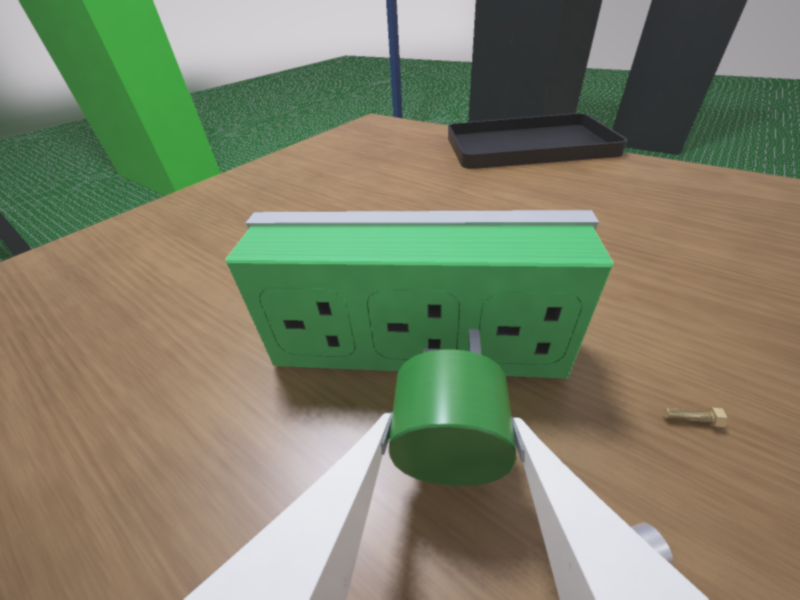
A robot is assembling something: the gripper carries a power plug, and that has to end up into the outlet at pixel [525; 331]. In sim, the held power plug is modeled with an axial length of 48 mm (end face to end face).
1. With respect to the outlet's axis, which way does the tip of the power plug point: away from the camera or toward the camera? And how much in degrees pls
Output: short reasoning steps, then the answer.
Tip at (450, 351)
30 mm back along its center line: (450, 412)
If it were straight, that would be at (450, 412)
The difference has a component of 0.0 px toward the camera
At about 1.52 px/mm, that's 0.0 / 1.52 = 0.0 mm
Its tail end leans asin(0.0 / 30) = 0° that way
So: 0°
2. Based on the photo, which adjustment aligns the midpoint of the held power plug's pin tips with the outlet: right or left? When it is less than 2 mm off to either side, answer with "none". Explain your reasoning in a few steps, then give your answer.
Tip at (450, 351), outlet at (525, 331)
Gap along the axis ≈ 12.8 mm
Pushed straight in, it lands at (450, 330)
Its miss has a component of 74.4 px left
Scale that way ≈ 2.26 px/mm
Offset = 74.4 / 2.26 = 32.9 mm
So: right
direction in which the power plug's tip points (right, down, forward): [0.10, -0.66, 0.74]
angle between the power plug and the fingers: 31°
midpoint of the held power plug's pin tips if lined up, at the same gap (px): (530, 353)
